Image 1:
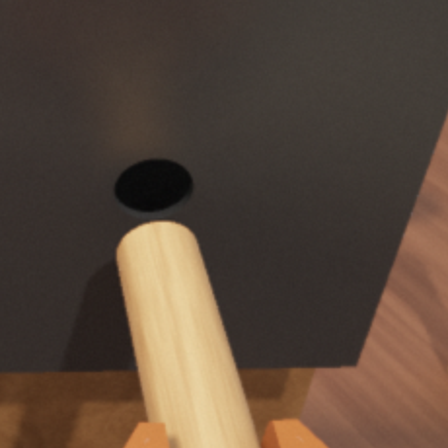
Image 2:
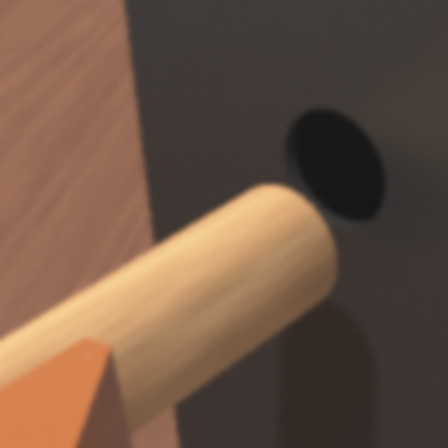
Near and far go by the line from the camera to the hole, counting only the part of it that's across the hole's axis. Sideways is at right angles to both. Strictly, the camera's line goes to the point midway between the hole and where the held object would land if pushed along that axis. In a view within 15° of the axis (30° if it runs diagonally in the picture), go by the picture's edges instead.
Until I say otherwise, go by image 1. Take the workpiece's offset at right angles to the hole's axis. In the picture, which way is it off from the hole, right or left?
left
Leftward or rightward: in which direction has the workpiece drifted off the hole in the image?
Leftward
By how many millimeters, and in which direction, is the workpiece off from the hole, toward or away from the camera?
5.3 mm away from the camera
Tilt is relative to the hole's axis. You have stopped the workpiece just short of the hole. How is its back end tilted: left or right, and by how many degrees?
Right, 2°
